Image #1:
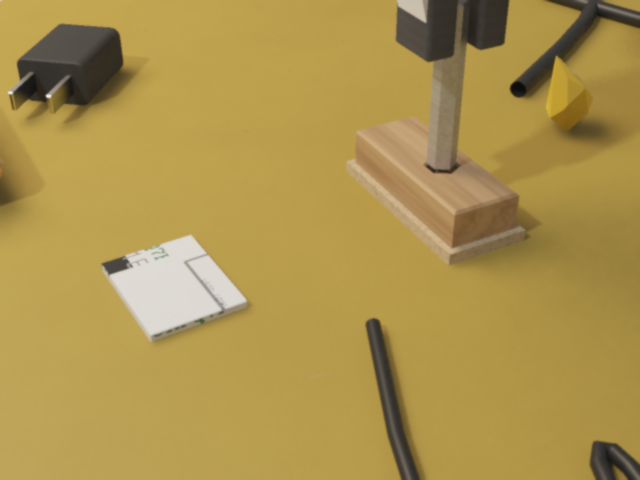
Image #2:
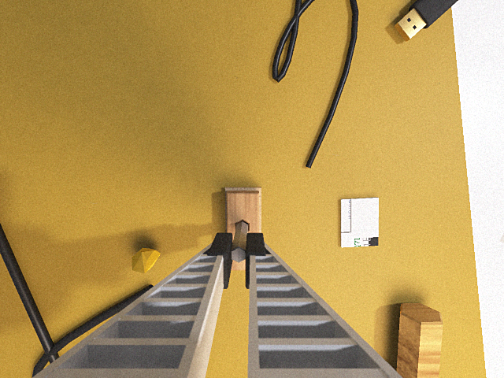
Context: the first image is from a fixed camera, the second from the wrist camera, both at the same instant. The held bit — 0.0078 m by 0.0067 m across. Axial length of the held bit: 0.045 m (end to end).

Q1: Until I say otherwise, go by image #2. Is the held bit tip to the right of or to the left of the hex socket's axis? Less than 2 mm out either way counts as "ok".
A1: ok
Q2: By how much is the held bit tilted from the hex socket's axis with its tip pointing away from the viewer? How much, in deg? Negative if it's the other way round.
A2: 0
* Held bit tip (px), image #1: (441, 164)
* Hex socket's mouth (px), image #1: (441, 165)
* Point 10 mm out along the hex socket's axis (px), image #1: (444, 131)
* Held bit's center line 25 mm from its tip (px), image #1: (448, 76)
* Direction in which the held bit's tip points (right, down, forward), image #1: [0.00, 0.83, 0.56]
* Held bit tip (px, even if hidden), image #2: (242, 227)
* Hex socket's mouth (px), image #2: (242, 227)
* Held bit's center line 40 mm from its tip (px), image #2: (239, 251)
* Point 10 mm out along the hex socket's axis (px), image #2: (241, 231)
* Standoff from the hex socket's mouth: 0.2 mm
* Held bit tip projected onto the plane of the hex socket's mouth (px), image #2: (242, 227)
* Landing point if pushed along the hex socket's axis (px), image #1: (441, 164)
